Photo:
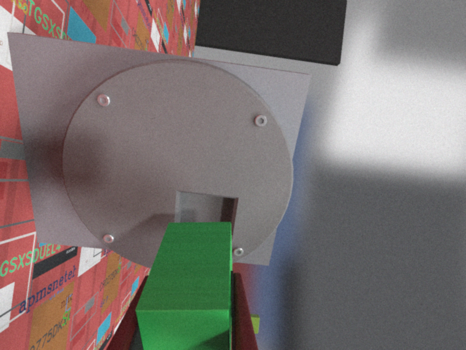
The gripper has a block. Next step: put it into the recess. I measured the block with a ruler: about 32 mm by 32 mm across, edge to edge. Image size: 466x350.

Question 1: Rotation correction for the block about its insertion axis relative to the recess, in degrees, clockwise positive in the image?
+9
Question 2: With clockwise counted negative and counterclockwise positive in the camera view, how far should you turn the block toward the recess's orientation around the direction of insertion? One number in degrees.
-9°
